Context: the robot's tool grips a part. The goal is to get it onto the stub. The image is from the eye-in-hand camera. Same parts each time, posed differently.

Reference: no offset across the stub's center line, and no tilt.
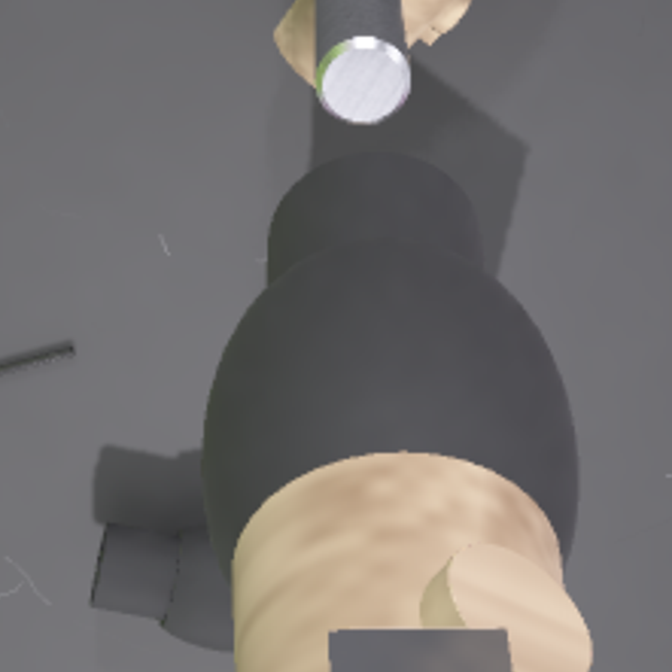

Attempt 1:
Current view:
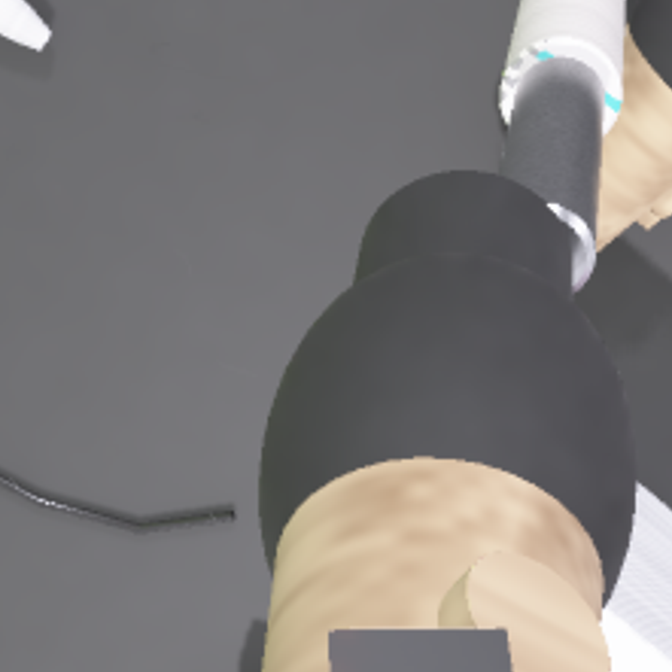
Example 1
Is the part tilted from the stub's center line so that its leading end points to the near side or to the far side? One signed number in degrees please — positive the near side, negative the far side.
+5
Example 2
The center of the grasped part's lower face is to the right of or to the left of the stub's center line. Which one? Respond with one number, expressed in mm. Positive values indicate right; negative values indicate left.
-8
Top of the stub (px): (538, 257)
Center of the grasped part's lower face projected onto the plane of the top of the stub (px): (466, 255)

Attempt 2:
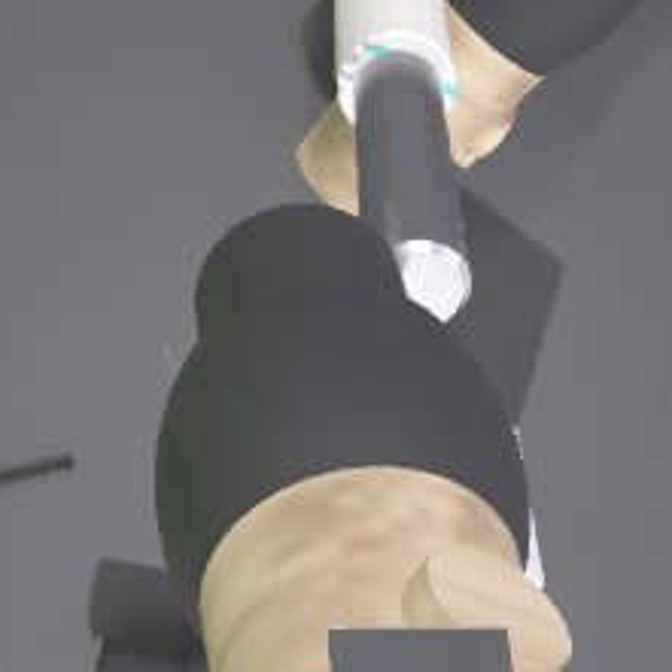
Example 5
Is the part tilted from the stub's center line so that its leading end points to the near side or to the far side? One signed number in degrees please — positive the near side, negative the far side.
-4
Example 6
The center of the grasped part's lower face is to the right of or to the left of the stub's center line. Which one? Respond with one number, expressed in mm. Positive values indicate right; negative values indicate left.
-15
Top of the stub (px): (417, 291)
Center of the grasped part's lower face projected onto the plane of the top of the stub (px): (298, 285)

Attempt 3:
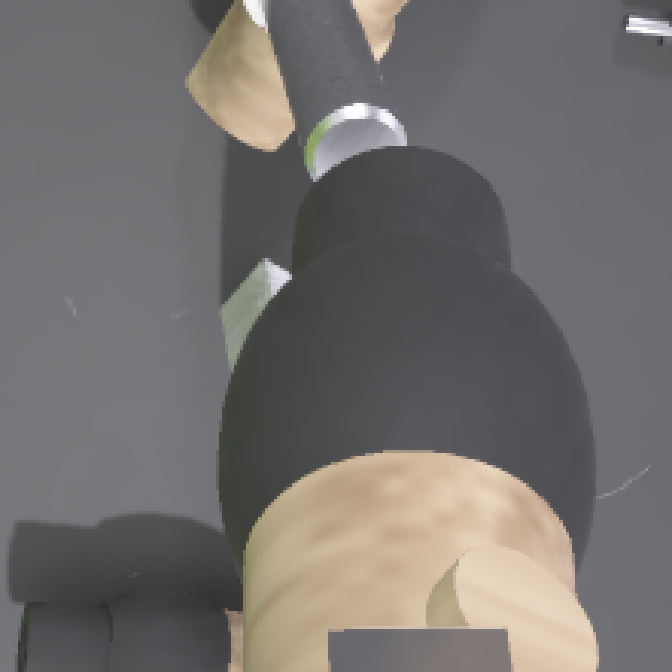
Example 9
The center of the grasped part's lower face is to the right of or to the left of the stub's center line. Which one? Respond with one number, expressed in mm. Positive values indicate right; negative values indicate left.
+2
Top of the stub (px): (357, 156)
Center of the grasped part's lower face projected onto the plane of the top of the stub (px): (370, 154)

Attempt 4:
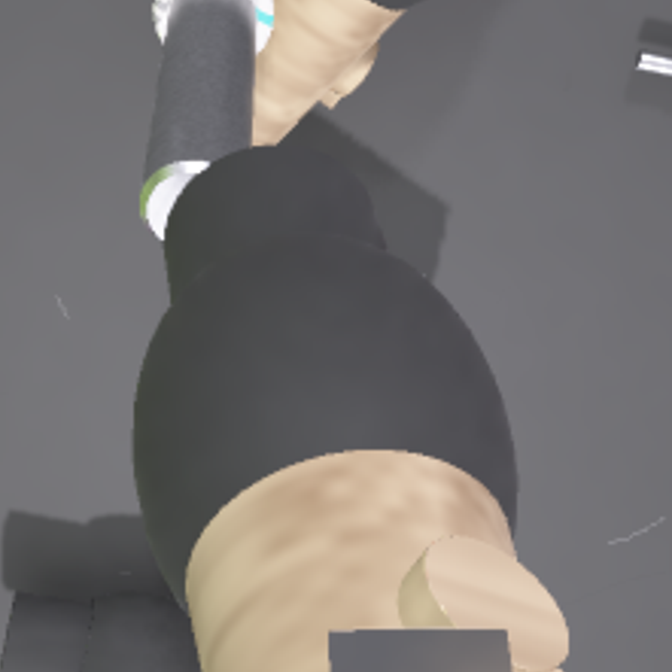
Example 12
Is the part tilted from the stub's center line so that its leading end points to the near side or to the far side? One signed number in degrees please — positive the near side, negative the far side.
-1
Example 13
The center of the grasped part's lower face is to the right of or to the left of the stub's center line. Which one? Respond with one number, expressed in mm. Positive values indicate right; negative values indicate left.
+9
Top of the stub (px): (193, 212)
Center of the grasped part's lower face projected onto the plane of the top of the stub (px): (271, 200)

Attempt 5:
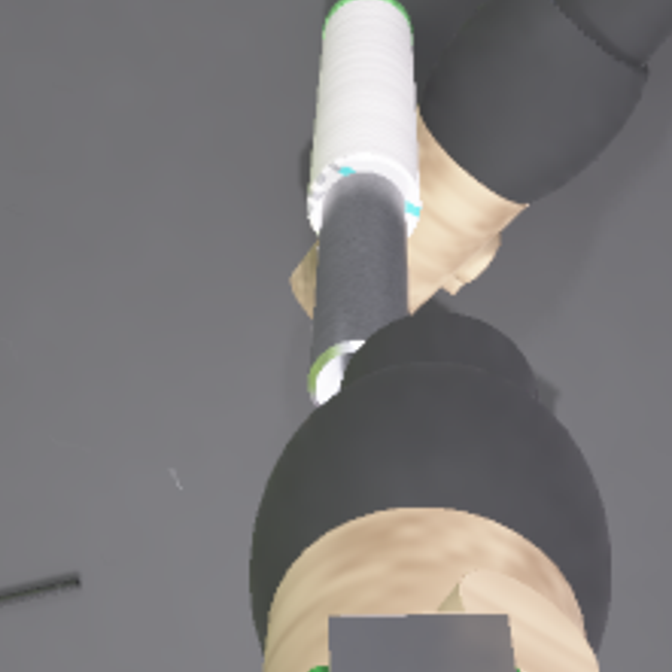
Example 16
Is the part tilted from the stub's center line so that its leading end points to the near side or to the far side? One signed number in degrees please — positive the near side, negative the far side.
-9
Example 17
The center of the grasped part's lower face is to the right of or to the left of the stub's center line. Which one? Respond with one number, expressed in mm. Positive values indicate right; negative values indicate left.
+10
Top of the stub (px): (360, 389)
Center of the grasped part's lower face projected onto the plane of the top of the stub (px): (437, 390)

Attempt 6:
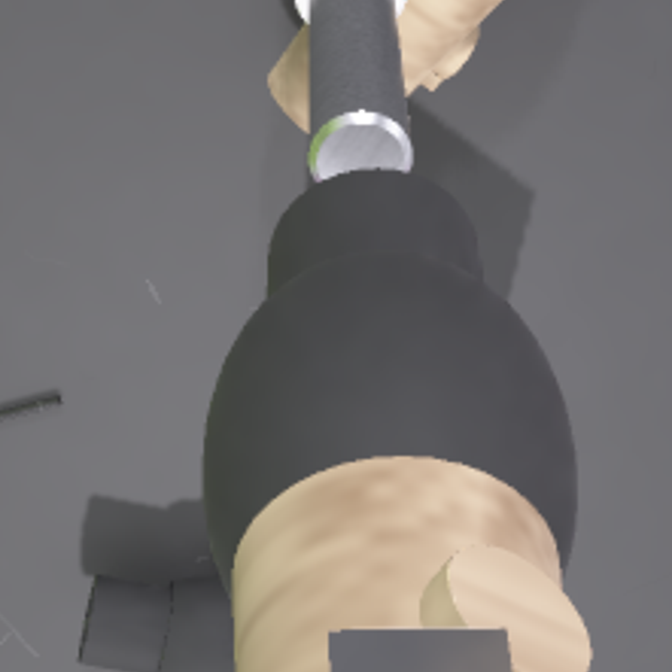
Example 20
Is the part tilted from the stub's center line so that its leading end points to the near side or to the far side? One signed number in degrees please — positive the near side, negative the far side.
-2
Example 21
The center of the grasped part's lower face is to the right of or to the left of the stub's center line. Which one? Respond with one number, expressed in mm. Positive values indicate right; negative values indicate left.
+1
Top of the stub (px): (360, 162)
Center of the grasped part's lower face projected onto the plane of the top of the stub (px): (367, 177)

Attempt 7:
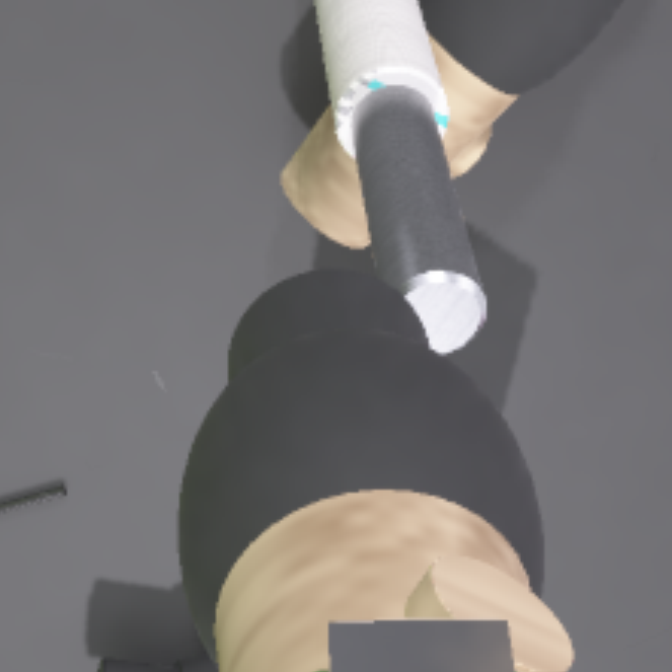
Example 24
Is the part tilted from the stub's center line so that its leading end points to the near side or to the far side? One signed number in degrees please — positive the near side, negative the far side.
-10
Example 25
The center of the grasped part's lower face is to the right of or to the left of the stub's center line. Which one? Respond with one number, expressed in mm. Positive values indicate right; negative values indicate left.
-14
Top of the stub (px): (436, 318)
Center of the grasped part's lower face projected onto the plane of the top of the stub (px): (323, 322)
